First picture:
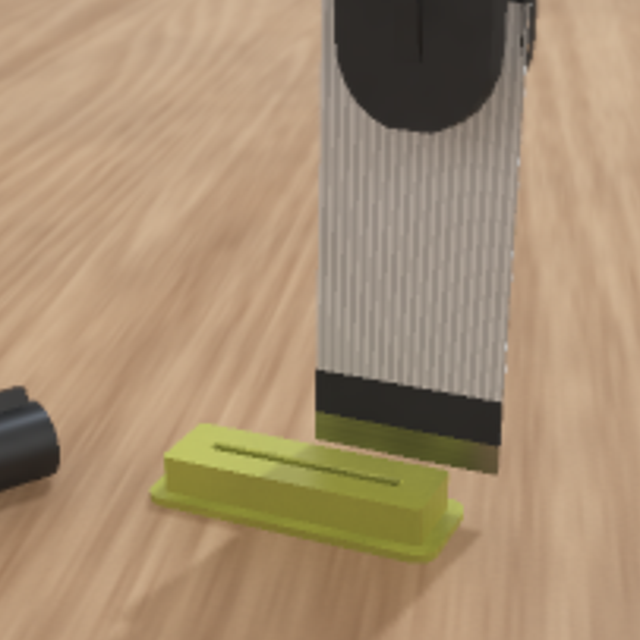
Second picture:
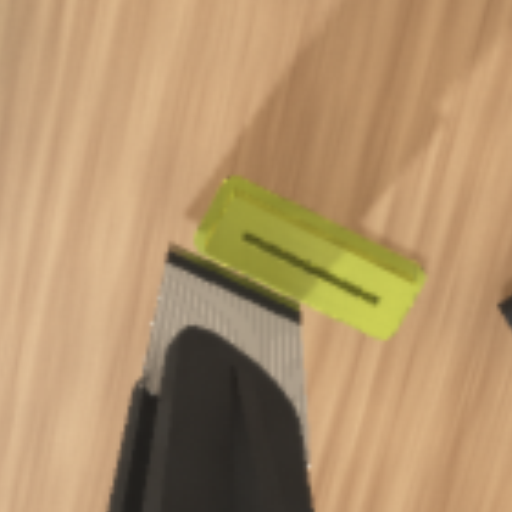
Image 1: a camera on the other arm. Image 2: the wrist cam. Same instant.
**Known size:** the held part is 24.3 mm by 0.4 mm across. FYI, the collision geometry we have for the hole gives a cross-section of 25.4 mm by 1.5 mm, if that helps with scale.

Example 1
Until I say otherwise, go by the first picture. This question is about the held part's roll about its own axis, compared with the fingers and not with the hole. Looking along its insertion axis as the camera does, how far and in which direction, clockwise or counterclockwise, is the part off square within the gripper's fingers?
It's 13° counterclockwise off square in the fingers.
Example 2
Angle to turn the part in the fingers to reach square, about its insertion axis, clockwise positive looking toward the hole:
+13°
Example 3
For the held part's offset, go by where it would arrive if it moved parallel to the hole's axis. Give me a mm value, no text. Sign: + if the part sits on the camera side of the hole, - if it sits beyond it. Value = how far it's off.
-1.9
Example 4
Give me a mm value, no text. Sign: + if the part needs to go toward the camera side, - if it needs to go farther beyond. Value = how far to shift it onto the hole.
1.9
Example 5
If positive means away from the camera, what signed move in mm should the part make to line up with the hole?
-1.9 mm
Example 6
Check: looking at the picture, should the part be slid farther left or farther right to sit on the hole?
Farther left
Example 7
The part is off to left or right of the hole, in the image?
Right
